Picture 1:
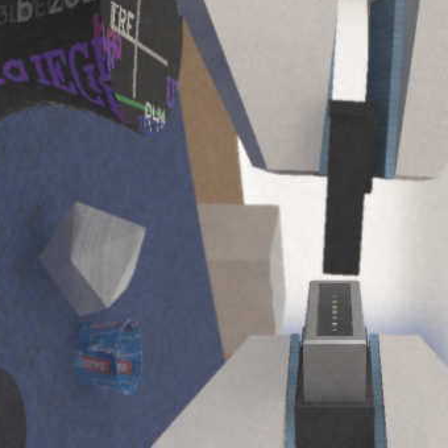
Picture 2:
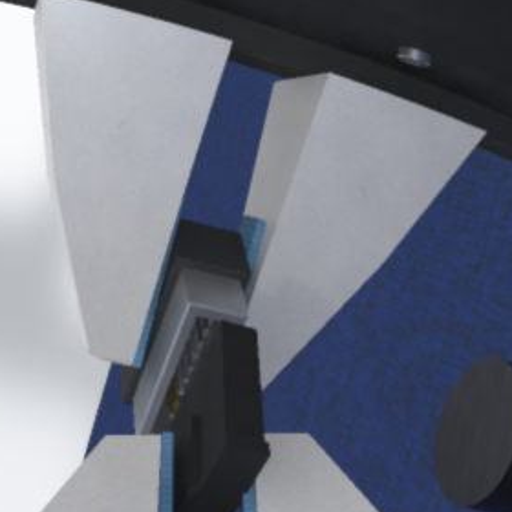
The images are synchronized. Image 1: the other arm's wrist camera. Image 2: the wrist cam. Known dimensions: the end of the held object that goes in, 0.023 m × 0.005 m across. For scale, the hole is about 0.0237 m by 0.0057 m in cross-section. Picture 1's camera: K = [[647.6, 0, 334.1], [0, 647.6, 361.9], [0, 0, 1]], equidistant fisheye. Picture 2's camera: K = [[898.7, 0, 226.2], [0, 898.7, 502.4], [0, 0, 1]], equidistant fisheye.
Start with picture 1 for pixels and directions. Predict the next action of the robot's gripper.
Tilt the held object's tail end 3° left and 8° to the near side, pivoting on its leading end. Move the held object 1 mm left and 8 mm to the far side. Then guide it straight in.
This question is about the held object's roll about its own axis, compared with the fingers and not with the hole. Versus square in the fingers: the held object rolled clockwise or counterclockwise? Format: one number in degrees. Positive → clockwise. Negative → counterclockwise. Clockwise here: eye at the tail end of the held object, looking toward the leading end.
+20
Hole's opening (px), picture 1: [334, 306]
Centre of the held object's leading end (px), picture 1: [339, 260]
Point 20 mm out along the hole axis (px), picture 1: [334, 188]
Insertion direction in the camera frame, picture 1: [0.00, 0.89, 0.45]
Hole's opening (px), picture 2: [189, 380]
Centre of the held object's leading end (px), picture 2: [209, 381]
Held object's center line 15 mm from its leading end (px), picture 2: [211, 462]
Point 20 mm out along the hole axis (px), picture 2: [202, 469]
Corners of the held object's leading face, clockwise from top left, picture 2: [221, 318], [257, 327], [199, 436], [168, 429]
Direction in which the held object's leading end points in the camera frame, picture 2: [-0.02, -0.79, 0.61]
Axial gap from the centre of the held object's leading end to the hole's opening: 11 mm
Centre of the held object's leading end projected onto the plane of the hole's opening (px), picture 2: [202, 336]
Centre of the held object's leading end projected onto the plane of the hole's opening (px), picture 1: [339, 326]
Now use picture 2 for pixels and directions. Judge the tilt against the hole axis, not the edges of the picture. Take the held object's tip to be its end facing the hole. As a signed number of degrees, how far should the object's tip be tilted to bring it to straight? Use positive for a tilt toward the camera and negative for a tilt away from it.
-5°
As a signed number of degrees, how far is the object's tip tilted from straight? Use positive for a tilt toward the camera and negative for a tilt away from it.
+5°
